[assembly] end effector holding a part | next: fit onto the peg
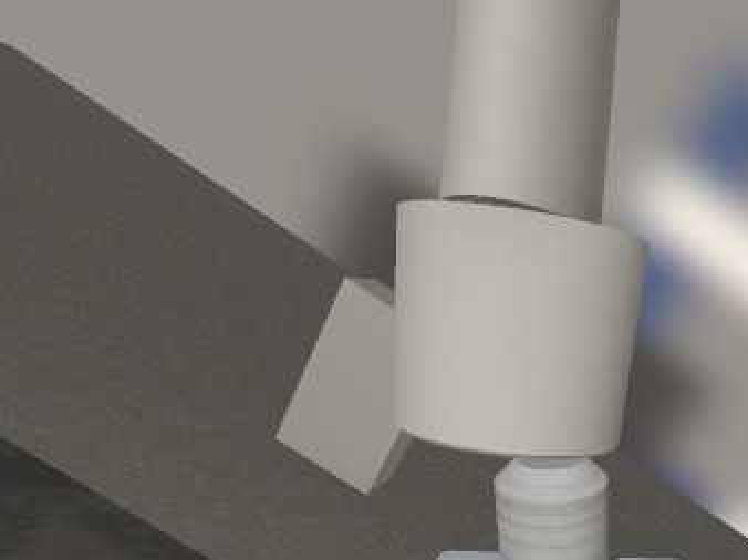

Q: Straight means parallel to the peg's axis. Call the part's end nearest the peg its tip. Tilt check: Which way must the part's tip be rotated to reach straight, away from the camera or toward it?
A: The tip must be rotated 7° away from the camera.
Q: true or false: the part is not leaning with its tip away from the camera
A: true
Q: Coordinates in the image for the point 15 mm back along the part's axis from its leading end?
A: (528, 209)
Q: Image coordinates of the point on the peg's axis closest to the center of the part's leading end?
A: (548, 411)
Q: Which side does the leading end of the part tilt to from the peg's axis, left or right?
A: left
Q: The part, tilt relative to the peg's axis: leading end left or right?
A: left
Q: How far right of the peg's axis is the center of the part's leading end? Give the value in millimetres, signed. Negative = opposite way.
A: -3
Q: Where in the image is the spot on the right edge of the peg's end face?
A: (584, 455)
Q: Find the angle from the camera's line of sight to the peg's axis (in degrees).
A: 70
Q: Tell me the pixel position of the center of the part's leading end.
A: (508, 432)
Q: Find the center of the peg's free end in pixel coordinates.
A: (550, 457)
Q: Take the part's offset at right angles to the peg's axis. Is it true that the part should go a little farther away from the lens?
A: Yes
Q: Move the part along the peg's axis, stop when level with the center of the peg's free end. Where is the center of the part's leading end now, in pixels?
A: (511, 481)
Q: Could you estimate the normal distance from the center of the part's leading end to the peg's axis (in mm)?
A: 6
